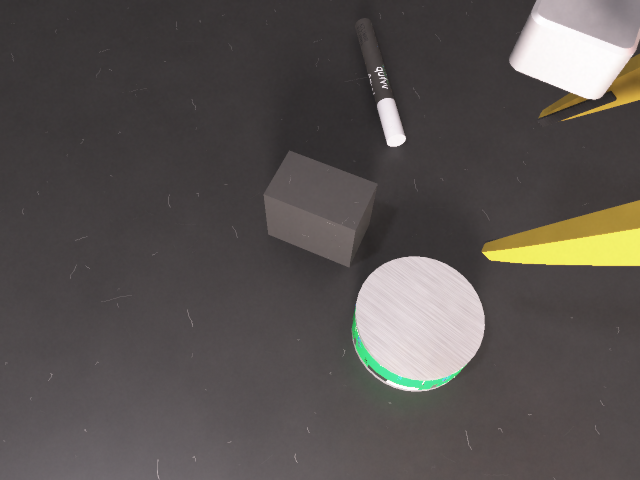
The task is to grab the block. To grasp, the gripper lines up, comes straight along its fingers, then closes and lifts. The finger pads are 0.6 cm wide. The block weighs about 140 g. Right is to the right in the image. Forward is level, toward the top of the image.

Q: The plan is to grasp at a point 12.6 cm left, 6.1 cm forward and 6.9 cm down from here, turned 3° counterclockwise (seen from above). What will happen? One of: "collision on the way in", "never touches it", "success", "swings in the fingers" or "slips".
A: never touches it
